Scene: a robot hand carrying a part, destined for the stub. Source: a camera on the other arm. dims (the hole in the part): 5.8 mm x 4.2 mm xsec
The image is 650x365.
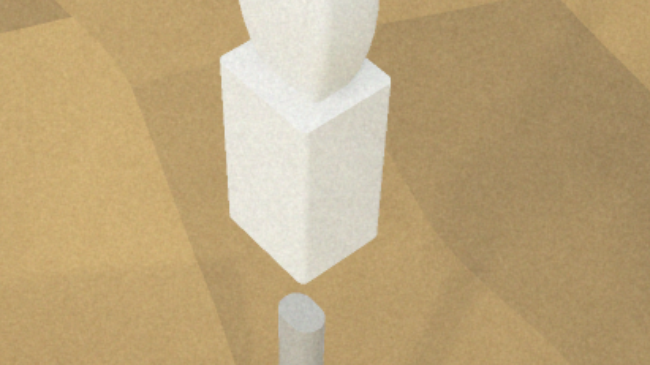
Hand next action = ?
It's lined up and straight, so guide it straight on.
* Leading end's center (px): (302, 226)
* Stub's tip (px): (301, 312)
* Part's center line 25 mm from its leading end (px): (305, 17)
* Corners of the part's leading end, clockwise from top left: (226, 215), (303, 168), (379, 236), (302, 288)
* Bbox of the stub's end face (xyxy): [278, 293, 325, 332]
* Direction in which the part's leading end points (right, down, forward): [0.00, 0.59, 0.81]
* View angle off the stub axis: 35.3°
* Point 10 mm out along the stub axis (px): (302, 252)
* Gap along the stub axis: 14 mm
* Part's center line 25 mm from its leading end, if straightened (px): (305, 17)
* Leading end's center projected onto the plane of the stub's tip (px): (301, 312)
